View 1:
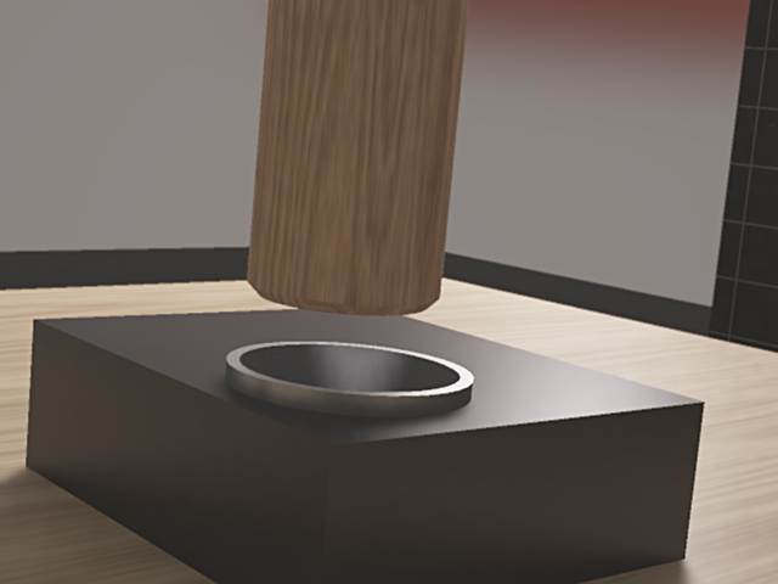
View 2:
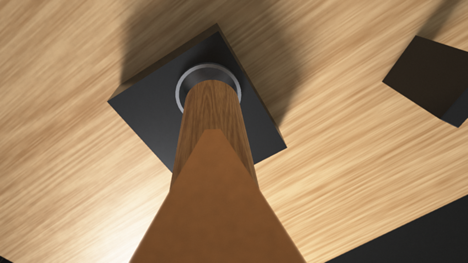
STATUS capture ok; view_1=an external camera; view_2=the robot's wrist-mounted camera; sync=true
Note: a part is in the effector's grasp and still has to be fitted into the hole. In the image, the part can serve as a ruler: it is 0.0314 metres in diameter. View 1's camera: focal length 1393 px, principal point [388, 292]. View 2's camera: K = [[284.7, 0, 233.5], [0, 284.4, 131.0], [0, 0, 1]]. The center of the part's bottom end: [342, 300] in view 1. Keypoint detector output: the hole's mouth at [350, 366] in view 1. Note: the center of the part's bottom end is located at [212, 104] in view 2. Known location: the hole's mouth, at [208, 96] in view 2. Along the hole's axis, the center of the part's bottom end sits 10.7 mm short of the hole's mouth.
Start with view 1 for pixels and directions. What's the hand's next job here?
Shift the part 2.1 mm to the right. Then guide it straight in.

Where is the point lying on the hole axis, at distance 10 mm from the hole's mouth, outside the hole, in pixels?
[355, 306]

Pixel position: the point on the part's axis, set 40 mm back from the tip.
[364, 50]

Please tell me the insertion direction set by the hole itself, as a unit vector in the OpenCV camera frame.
[-0.09, 0.99, 0.15]

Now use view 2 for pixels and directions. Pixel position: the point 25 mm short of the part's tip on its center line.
[212, 124]

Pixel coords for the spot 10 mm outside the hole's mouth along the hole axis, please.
[208, 102]

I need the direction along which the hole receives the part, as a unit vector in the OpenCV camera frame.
[-0.08, -0.49, 0.87]

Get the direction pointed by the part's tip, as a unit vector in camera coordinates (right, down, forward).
[-0.08, -0.49, 0.87]

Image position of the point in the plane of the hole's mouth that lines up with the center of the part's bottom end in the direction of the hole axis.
[212, 97]

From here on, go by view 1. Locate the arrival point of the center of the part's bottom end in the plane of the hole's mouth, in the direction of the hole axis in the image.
[337, 364]

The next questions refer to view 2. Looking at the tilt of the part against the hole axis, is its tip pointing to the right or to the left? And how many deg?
0°
